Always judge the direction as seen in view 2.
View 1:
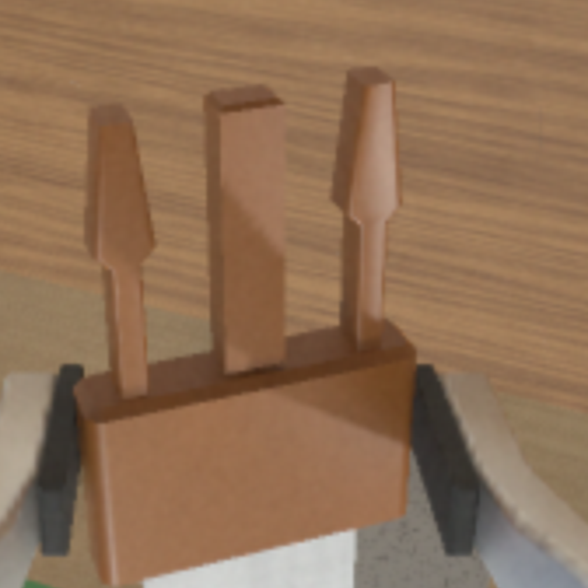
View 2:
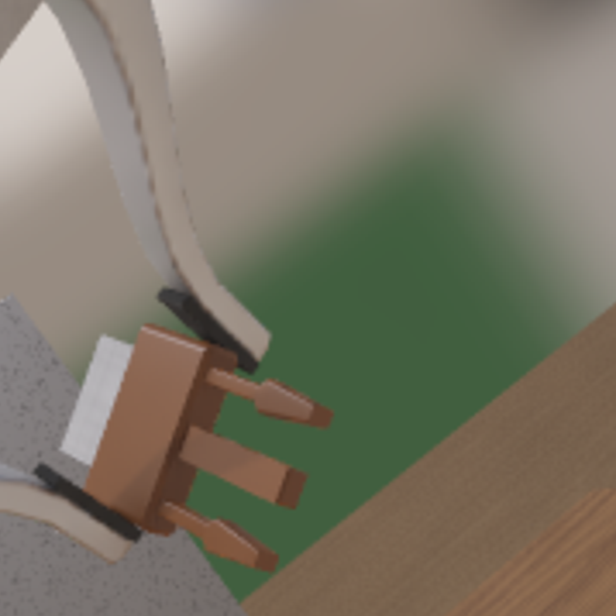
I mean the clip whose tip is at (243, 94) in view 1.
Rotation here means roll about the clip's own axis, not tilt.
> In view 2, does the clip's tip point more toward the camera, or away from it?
toward

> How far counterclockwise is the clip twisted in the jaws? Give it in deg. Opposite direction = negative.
17
